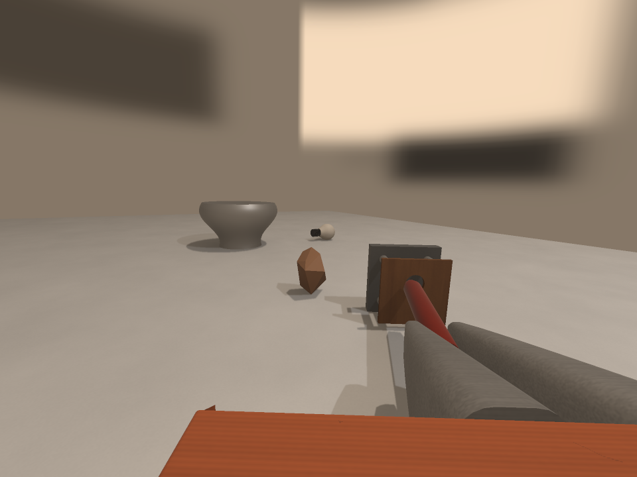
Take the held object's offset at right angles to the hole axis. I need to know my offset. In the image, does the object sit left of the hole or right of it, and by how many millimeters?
Left of it, 3.0 mm

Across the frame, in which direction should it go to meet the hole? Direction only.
right

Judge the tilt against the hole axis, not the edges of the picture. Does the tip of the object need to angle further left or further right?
Further left
